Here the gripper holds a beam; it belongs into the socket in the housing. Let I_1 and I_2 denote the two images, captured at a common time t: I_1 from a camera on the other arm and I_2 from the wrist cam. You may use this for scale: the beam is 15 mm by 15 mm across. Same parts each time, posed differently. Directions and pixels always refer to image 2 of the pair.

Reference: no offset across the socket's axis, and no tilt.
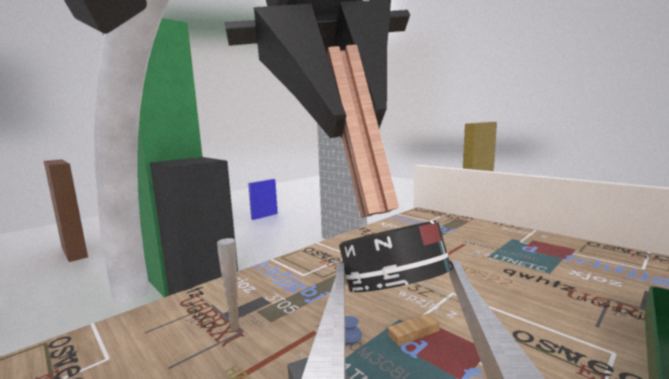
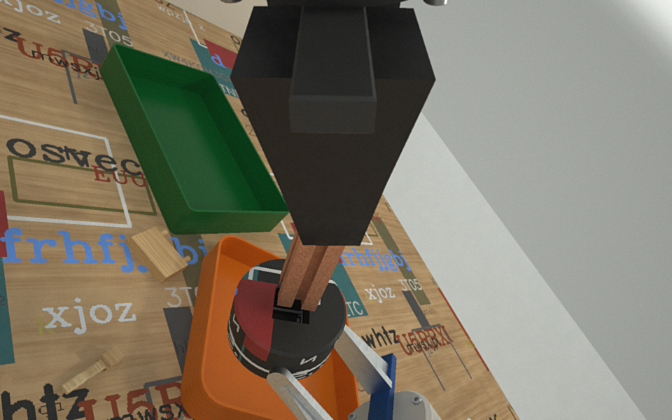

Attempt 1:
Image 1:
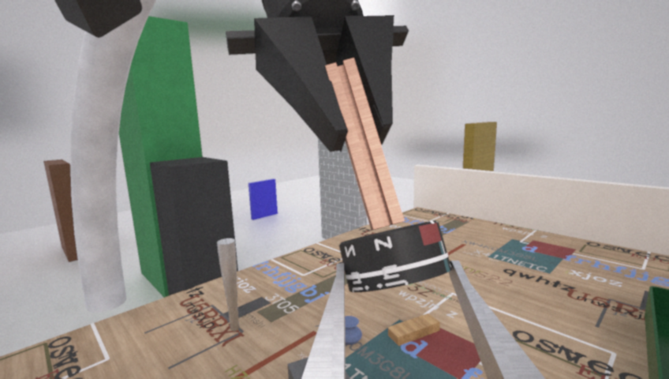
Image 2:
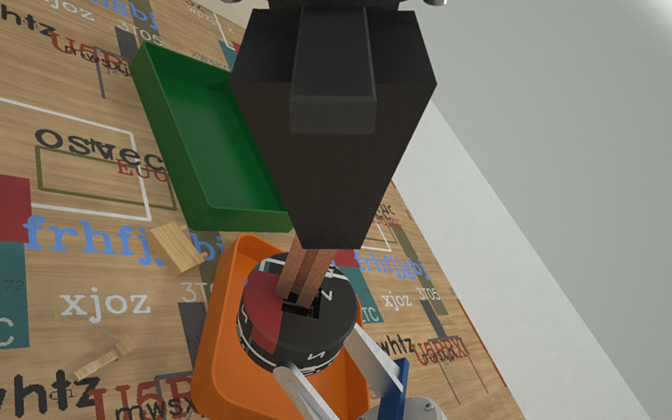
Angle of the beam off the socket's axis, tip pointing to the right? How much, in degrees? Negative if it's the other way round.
-1
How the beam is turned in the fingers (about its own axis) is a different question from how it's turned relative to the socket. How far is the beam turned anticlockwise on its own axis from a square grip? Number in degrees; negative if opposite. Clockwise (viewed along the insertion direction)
-16
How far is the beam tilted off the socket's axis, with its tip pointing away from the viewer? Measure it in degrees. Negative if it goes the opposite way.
3
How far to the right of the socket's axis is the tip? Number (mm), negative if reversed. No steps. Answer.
-4
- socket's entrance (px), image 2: x=302, y=299
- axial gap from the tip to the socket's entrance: 3 mm

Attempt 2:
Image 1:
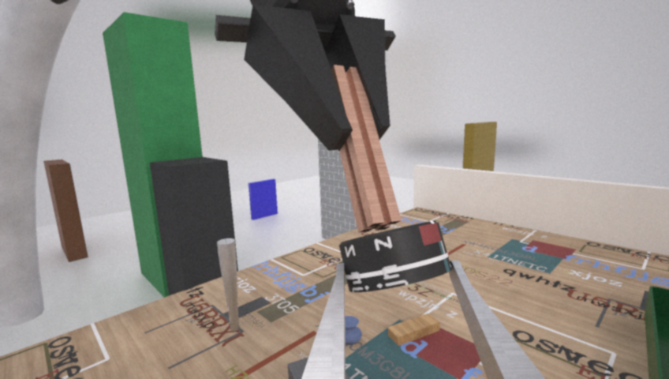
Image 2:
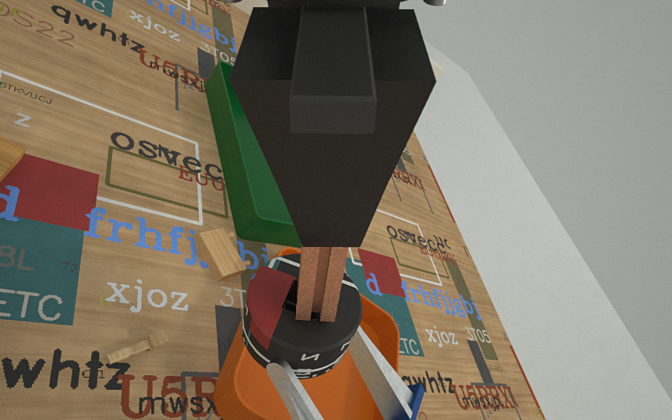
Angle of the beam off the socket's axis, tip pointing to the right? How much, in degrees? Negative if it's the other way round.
8
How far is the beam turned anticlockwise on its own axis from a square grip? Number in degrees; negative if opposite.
0
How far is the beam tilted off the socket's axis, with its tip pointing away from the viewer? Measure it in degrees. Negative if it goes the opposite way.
-2
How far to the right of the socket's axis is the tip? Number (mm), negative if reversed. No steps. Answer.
5
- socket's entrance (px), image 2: x=305, y=299
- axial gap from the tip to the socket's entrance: 3 mm

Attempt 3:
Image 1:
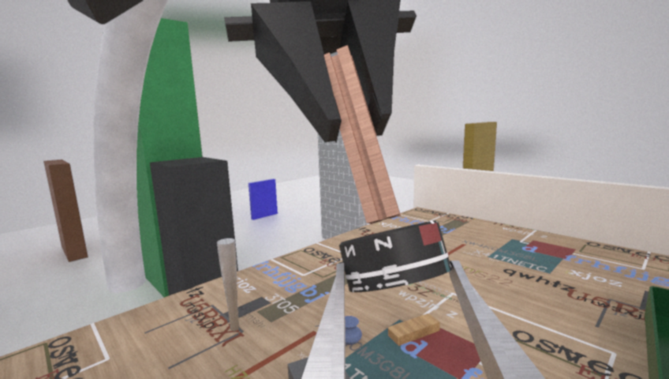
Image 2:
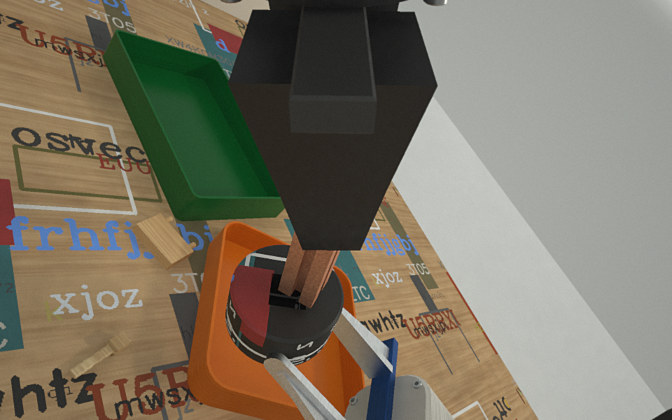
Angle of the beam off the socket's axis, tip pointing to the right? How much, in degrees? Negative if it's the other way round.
1
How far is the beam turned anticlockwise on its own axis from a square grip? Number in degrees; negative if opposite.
-25
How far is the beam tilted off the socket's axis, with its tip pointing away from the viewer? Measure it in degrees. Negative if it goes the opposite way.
2
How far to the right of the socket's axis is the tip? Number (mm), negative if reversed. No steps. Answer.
5
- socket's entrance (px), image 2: x=288, y=291
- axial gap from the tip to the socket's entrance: 6 mm
